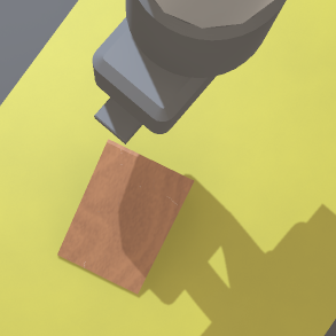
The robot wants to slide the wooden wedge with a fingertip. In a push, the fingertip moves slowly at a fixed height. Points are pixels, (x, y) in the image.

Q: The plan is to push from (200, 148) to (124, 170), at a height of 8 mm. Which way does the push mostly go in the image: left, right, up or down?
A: left

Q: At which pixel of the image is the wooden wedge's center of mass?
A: (131, 204)

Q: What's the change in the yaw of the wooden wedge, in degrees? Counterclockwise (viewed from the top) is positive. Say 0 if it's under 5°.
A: 17
